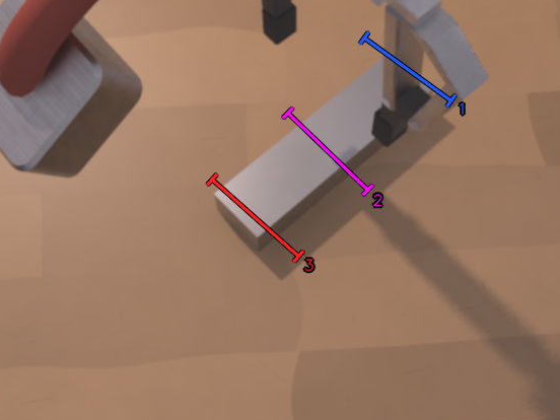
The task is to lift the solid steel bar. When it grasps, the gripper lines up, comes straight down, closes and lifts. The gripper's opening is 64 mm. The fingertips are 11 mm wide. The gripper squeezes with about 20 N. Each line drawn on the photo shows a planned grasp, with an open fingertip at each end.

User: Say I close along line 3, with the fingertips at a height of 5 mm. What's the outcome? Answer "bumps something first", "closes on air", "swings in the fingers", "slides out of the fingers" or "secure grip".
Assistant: swings in the fingers
